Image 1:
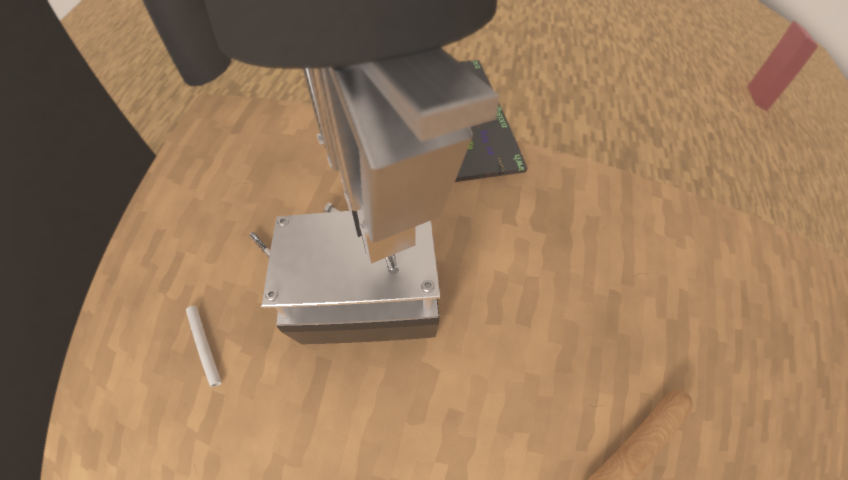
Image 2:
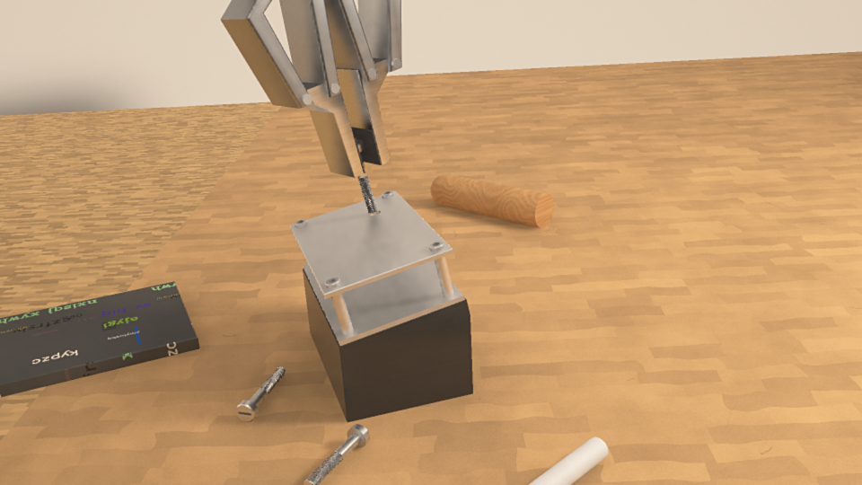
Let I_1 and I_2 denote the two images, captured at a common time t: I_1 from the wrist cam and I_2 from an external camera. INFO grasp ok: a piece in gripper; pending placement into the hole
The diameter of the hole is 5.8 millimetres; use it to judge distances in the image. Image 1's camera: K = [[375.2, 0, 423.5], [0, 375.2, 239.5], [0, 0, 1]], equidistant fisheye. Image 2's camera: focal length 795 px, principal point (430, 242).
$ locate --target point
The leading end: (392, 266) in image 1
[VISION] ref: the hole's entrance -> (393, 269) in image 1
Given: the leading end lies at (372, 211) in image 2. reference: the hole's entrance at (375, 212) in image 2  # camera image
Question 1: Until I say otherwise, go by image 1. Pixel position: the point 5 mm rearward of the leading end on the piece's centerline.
(390, 260)

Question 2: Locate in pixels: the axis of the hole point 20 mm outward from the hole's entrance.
(390, 246)

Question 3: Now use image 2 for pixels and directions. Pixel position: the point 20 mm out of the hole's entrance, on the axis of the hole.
(365, 176)

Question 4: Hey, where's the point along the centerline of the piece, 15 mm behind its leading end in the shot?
(365, 185)

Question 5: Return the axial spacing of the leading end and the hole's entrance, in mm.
1.2

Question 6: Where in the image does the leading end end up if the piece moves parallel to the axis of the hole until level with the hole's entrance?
(373, 214)

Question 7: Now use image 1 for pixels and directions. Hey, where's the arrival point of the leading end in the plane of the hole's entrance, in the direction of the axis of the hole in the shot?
(392, 267)

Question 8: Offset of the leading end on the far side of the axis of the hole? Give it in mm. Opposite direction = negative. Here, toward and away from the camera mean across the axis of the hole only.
1.2

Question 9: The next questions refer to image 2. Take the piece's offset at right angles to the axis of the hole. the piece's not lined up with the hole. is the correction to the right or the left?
to the right
